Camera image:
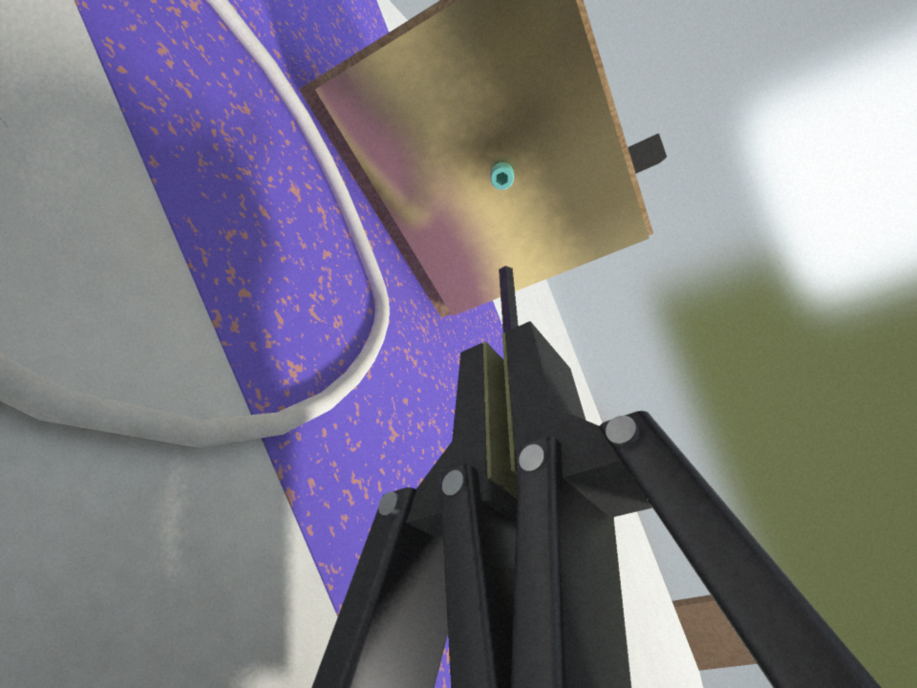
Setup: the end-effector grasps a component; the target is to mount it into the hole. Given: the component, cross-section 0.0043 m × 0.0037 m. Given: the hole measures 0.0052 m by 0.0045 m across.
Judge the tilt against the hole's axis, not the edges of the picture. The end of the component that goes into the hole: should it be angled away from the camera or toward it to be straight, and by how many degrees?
Away from the camera, 12°
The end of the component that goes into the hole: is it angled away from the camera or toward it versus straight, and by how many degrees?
Toward the camera, 12°
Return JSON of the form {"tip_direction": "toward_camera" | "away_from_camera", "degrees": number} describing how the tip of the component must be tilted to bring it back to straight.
{"tip_direction": "away_from_camera", "degrees": 12}
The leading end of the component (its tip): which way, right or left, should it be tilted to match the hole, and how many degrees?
Right, 3°
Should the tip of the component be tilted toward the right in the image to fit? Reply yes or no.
yes
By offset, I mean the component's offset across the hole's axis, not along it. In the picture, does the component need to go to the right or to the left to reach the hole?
It needs to go to the left.
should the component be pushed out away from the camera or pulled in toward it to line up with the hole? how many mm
pulled in toward the camera, 2.3 mm
